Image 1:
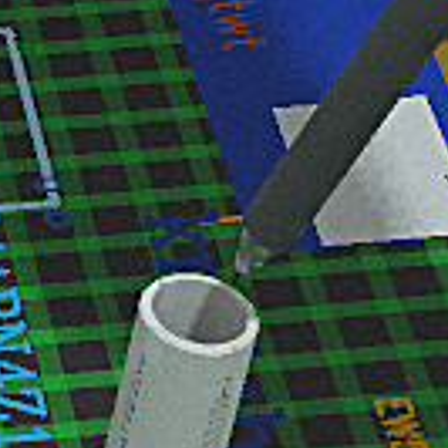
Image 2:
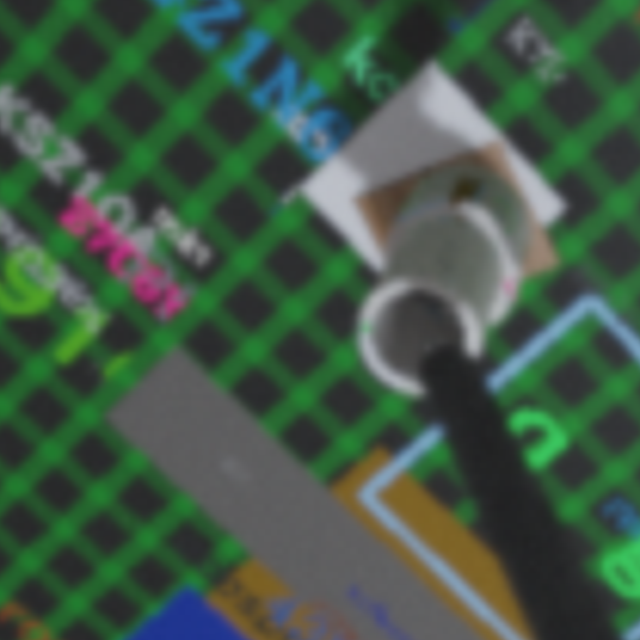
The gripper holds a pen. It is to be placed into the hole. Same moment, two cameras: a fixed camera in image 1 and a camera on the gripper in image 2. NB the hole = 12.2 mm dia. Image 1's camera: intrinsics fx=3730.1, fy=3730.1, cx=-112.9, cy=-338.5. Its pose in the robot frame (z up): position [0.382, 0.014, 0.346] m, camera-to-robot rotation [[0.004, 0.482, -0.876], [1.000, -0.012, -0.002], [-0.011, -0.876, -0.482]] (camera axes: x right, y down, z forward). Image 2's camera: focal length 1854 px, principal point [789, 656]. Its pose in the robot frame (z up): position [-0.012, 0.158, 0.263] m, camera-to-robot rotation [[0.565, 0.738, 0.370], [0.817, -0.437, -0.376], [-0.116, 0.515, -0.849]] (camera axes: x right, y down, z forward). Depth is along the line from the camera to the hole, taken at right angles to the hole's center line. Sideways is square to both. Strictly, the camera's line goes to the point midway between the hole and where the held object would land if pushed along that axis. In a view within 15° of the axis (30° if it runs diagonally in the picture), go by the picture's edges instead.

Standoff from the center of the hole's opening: 5.8 mm
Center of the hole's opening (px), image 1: [199, 311]
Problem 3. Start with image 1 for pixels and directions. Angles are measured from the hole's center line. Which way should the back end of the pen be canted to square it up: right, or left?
It should be canted left.
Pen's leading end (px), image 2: [433, 341]
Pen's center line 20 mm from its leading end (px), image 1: [301, 182]
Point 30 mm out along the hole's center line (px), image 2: [380, 423]
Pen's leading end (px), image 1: [232, 280]
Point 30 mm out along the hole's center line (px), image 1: [247, 120]
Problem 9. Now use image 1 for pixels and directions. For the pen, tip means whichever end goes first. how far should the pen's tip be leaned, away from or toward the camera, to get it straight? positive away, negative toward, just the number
-8°
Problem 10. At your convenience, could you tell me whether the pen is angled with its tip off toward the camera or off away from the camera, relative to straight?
Away
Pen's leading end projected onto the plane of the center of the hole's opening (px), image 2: [439, 326]
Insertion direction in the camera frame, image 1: [-0.15, 0.85, 0.51]
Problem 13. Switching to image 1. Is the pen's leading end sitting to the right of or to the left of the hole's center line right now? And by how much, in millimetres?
3.0 mm right
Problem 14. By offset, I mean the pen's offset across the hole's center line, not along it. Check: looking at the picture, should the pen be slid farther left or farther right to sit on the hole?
Farther left
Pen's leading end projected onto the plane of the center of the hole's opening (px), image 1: [223, 316]
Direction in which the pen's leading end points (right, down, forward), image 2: [-0.32, -0.47, 0.82]
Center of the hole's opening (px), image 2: [419, 337]
